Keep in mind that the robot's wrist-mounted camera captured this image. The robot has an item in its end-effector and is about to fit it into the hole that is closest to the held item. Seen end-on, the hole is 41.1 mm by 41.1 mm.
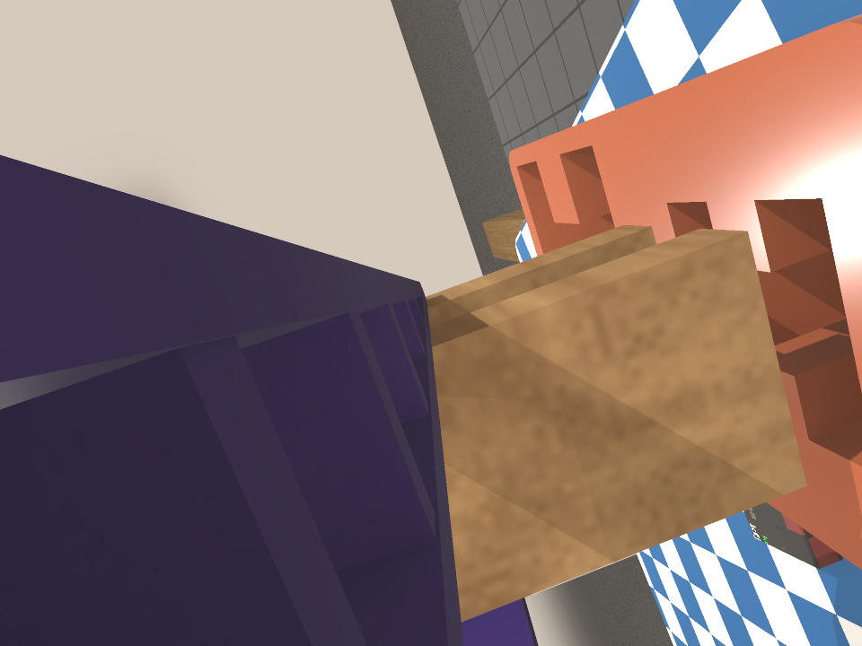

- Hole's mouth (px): x=756, y=318
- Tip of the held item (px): x=702, y=336
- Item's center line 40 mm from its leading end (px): x=481, y=419
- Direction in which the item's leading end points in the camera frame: [0.94, -0.34, 0.05]
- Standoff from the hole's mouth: 9.6 mm
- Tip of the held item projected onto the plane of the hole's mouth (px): x=753, y=317
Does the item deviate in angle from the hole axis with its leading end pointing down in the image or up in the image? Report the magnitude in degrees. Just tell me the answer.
0 deg
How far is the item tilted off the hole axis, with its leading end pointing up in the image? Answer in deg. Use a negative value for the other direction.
0
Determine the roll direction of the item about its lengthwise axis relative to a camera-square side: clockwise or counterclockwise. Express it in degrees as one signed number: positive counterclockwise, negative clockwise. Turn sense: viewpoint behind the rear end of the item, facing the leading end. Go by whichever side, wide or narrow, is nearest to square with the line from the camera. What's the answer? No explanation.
-22
